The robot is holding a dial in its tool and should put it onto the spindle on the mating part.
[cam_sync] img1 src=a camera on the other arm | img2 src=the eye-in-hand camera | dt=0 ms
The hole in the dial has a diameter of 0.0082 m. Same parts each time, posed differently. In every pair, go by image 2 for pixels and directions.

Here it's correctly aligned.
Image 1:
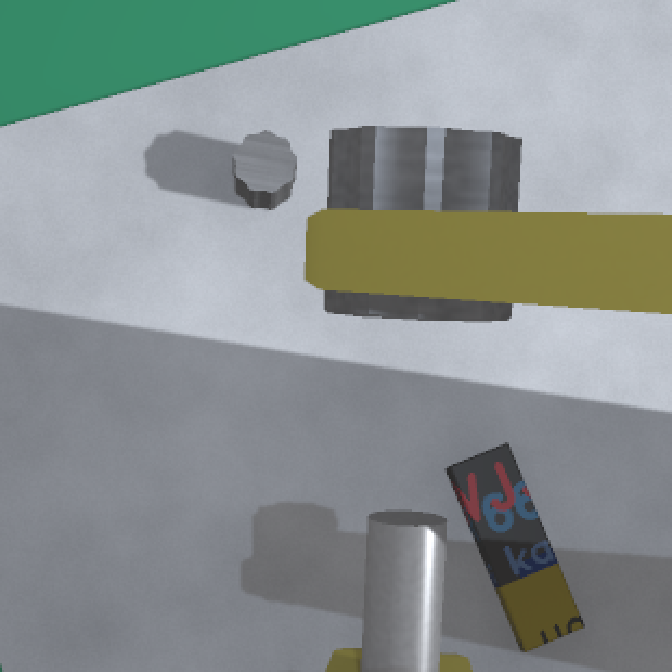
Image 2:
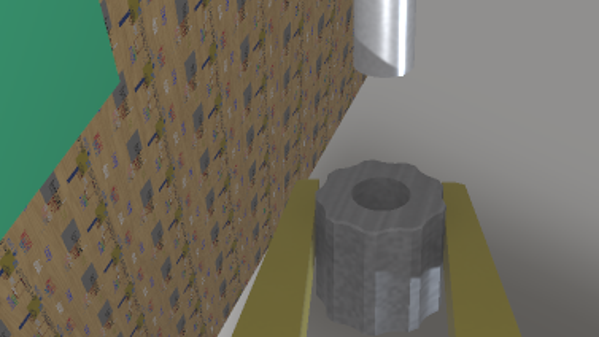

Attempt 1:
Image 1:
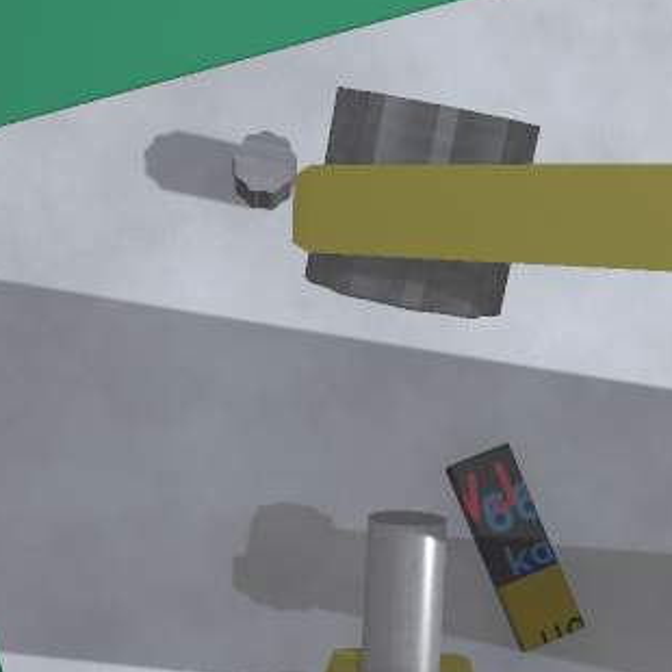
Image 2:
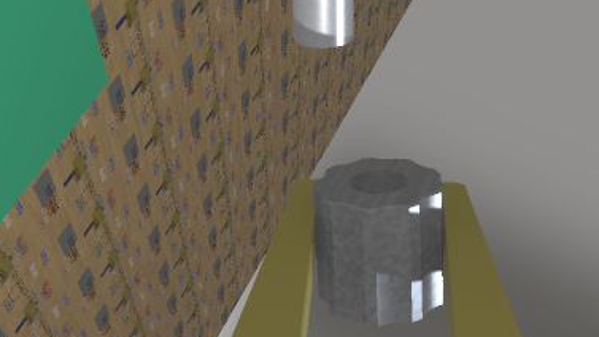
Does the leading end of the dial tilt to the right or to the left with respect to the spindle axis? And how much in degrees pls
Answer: 3° left
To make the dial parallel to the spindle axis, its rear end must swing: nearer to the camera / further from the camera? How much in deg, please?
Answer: 9° further
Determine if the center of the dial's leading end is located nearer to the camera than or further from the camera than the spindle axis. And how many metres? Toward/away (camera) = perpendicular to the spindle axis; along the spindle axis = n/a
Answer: 0.0004 m nearer
